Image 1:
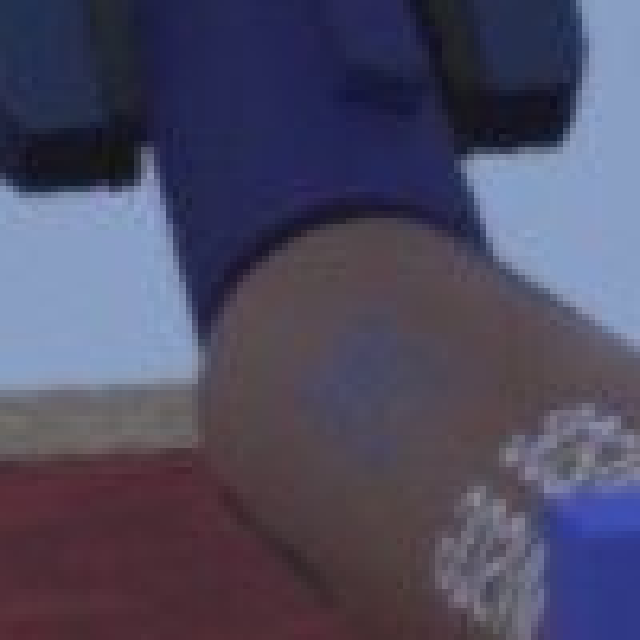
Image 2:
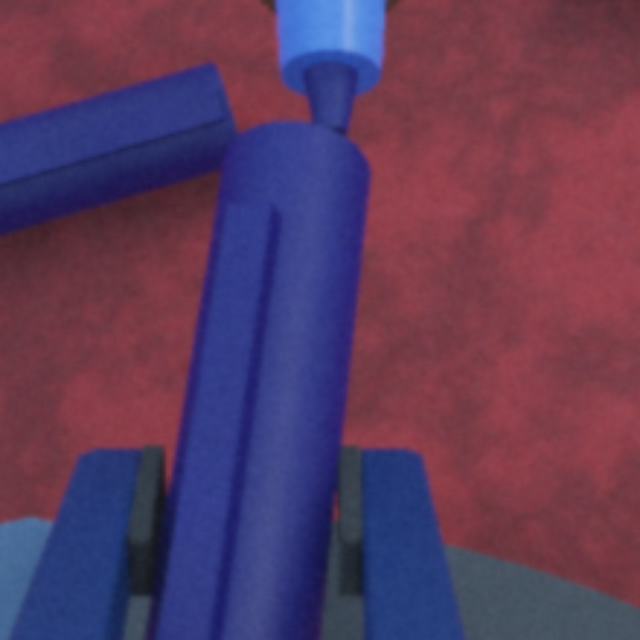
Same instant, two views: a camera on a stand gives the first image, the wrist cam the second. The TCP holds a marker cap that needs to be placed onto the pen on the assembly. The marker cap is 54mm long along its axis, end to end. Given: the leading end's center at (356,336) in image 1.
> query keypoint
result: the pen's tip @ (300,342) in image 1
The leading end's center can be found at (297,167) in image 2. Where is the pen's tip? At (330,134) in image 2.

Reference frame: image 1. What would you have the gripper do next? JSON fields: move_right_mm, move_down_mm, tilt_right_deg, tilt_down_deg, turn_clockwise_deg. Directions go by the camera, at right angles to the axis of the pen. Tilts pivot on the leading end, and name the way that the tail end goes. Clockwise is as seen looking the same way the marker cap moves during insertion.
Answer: {"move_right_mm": -3.1, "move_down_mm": -0.3, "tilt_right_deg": -5, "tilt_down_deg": 14, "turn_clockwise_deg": 0}
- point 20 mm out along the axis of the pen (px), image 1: (215,276)
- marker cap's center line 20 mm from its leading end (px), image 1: (308,172)
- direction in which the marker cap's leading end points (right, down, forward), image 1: [0.03, 0.34, -0.94]
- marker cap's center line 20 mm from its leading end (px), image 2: (272,347)
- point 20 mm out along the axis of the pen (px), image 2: (331,336)
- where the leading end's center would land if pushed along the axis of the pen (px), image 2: (297,136)
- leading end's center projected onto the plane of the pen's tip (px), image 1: (371,347)
